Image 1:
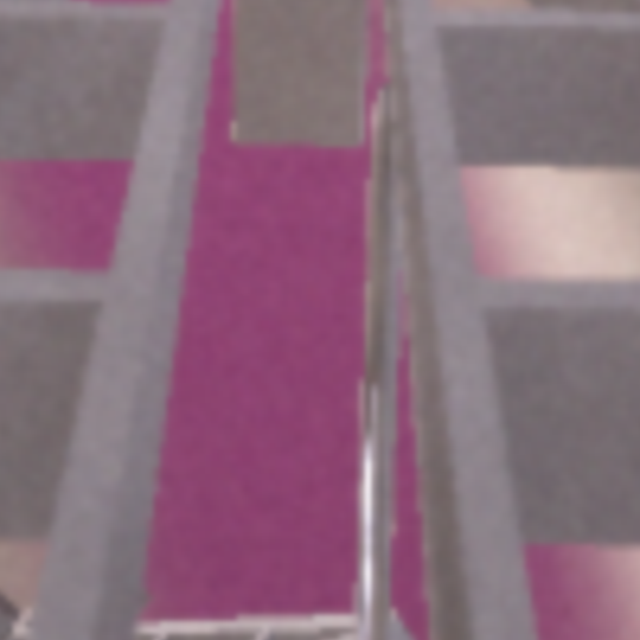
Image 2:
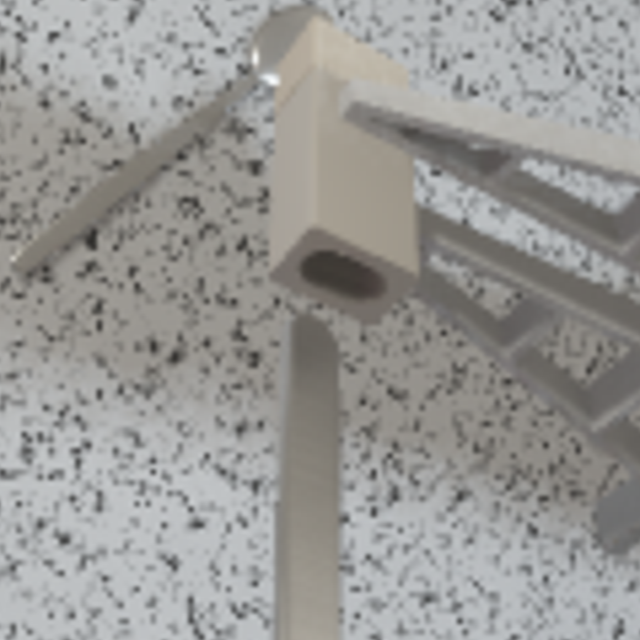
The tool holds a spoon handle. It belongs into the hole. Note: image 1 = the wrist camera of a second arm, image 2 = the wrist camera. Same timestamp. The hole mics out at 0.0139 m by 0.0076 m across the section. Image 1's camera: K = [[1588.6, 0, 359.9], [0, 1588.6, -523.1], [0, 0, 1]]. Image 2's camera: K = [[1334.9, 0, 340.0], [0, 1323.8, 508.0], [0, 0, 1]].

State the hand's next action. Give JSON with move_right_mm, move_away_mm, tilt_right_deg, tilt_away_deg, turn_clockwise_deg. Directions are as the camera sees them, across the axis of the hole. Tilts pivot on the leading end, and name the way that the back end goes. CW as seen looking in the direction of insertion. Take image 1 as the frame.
{"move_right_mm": -9.1, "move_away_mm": -0.3, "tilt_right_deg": 0, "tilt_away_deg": 0, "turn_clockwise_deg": 1}
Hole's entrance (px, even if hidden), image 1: (299, 88)
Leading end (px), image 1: (389, 99)
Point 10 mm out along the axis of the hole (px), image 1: (296, 178)
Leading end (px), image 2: (310, 319)
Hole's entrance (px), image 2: (344, 278)
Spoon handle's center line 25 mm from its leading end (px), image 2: (309, 451)
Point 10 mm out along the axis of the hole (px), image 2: (344, 328)
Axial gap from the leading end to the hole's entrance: 1.0 mm
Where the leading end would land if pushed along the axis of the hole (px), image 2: (310, 314)
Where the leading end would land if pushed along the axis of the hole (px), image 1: (389, 90)
